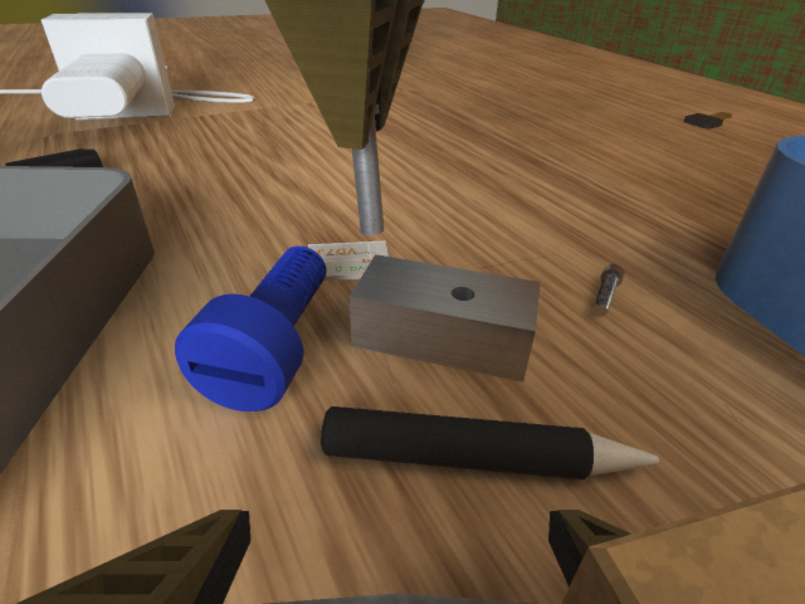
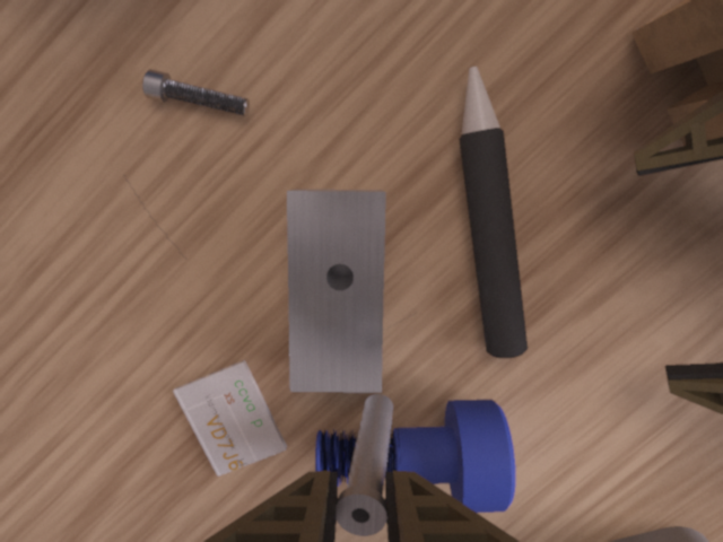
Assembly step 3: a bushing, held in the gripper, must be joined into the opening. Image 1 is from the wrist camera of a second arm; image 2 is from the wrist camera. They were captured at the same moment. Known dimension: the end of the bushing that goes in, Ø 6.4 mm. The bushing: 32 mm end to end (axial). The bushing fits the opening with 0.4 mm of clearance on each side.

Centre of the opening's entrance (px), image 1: [462, 293]
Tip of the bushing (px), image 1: [372, 230]
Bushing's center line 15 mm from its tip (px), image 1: [367, 174]
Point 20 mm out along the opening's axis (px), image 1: [470, 234]
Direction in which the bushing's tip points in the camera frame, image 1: [0.07, 0.88, 0.47]
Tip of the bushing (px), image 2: [378, 406]
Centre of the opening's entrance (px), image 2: [340, 277]
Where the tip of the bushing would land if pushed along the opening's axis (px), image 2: [376, 368]
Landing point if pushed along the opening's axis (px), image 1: [373, 297]
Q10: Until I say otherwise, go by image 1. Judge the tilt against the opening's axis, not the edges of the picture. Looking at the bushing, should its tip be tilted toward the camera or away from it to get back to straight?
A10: away
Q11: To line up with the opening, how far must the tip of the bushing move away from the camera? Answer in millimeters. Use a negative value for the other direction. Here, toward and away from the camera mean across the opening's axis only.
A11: 4.3
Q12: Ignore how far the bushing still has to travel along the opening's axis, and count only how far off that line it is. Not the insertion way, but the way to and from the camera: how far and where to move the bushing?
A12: 4.3 mm farther from the camera
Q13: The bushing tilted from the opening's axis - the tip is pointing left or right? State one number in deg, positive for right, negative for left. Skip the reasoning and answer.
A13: 6
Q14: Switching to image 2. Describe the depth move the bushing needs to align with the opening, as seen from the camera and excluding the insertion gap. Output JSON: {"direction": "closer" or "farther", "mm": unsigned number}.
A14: {"direction": "closer", "mm": 24.8}
